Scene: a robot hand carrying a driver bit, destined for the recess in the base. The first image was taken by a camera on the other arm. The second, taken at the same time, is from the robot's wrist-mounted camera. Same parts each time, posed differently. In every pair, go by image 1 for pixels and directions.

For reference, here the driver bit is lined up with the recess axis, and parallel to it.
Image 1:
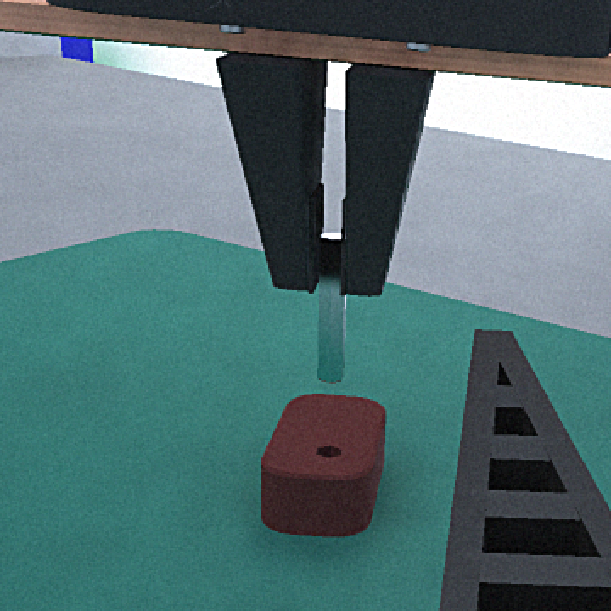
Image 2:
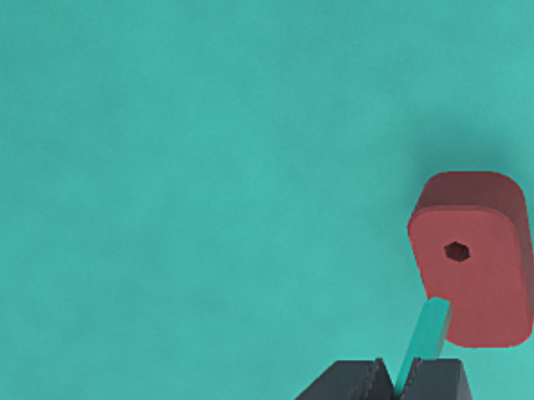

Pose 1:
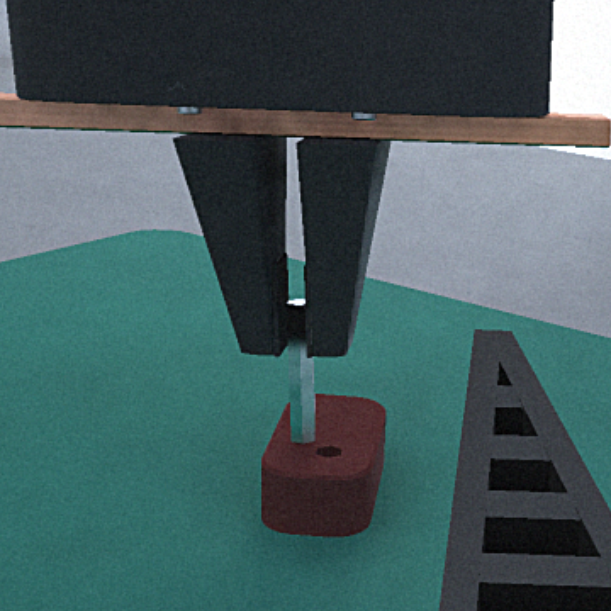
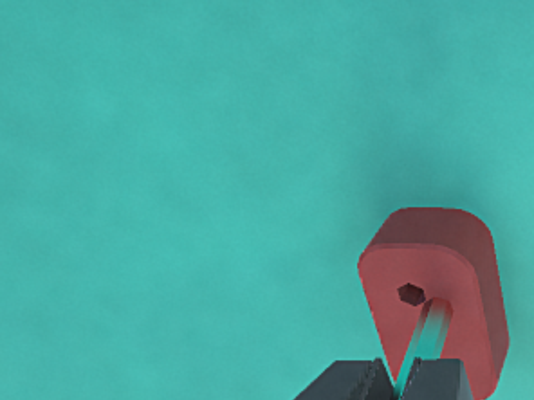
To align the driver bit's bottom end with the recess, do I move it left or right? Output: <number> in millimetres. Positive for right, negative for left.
6
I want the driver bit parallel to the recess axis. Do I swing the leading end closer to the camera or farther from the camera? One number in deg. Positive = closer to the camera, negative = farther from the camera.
-5.3
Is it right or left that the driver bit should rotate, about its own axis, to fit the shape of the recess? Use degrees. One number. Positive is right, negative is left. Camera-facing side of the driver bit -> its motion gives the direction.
-6.8
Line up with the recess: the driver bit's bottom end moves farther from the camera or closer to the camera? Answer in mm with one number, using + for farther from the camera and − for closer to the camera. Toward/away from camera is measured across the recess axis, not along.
-3
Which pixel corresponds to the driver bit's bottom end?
(303, 440)
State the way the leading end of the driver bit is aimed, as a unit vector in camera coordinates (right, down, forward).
[-0.03, 0.94, 0.33]
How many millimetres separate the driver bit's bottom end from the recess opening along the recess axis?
2 mm

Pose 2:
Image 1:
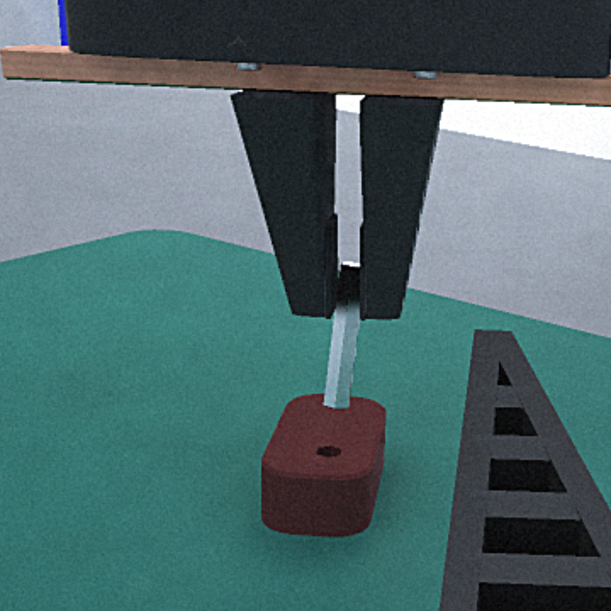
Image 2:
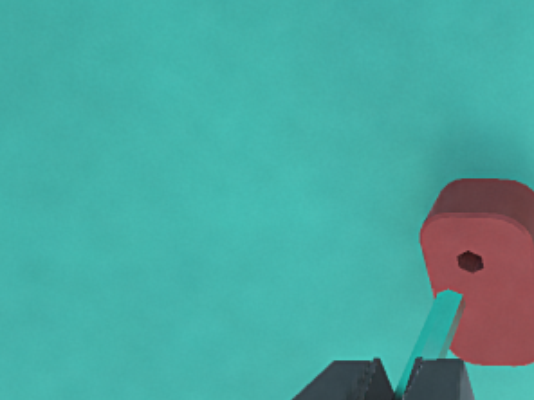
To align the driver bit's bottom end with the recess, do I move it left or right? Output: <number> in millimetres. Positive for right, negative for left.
-1
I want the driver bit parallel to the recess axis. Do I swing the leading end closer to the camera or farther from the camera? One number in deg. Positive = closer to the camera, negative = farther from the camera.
-8.1
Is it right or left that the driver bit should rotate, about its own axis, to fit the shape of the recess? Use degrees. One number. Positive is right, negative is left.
-0.5
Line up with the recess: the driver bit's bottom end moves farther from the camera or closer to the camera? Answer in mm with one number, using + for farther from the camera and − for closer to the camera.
-1
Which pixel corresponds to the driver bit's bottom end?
(336, 406)
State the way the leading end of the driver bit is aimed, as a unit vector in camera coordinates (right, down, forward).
[-0.16, 0.95, 0.26]
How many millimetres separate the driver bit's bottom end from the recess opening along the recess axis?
11 mm

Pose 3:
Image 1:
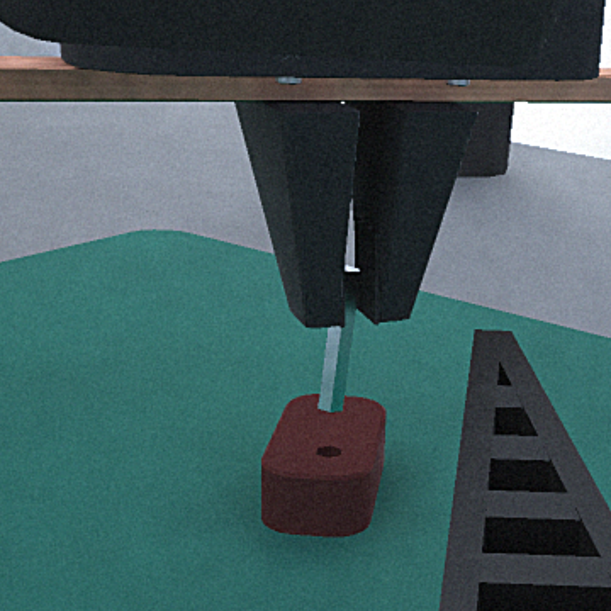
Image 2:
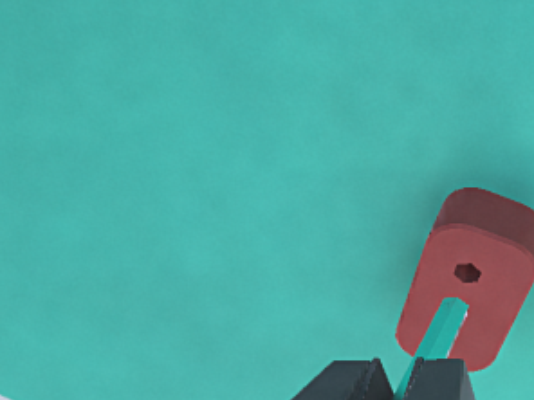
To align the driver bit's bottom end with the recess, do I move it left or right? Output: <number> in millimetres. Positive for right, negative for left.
0
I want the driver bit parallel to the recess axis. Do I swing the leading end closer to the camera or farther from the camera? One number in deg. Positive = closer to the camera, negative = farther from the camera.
-3.9
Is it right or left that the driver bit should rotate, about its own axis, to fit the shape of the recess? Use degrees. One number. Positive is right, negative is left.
-6.7
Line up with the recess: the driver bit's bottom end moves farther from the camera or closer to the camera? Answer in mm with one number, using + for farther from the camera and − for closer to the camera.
0
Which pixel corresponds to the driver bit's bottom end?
(330, 409)
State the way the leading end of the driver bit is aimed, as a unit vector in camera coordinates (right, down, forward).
[-0.18, 0.93, 0.33]
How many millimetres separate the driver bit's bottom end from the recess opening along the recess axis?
11 mm

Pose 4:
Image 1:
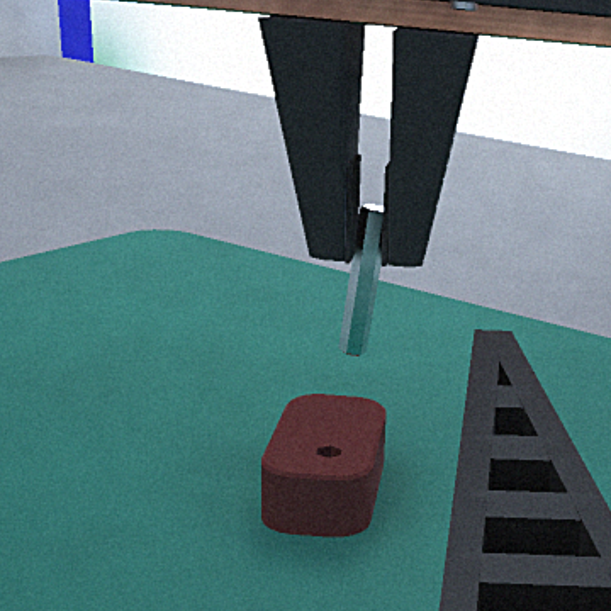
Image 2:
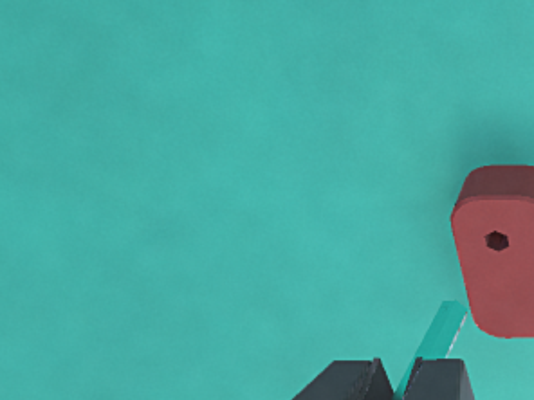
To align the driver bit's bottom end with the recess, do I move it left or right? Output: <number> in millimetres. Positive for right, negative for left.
-5
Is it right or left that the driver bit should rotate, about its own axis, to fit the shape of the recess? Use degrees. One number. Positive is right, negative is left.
19.3
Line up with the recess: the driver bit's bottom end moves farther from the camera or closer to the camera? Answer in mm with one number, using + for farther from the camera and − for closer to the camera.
1
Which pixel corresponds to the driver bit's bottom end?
(352, 351)
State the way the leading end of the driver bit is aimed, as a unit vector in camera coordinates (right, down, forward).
[-0.21, 0.90, 0.39]
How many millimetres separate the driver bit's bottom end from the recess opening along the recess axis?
26 mm

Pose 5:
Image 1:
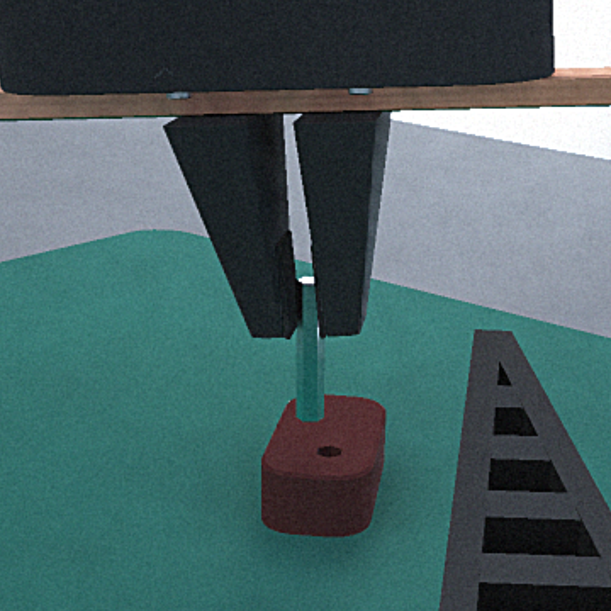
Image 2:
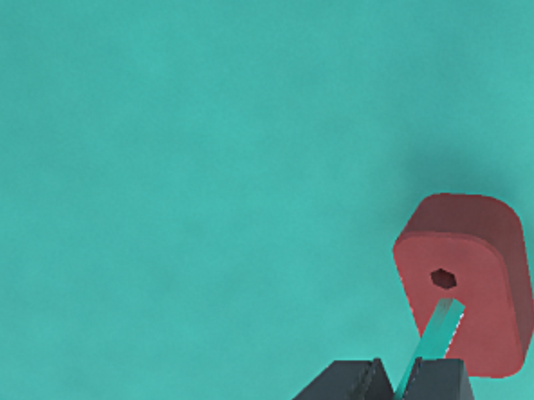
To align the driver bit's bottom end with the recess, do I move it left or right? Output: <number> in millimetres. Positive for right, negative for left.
4
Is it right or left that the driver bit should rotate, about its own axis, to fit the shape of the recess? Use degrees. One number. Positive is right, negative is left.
21.9
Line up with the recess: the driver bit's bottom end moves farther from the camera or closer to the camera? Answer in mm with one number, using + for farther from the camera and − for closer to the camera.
-1
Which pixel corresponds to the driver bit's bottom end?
(310, 418)
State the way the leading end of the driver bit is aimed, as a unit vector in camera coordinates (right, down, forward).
[-0.08, 0.91, 0.41]
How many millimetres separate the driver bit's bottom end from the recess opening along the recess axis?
8 mm
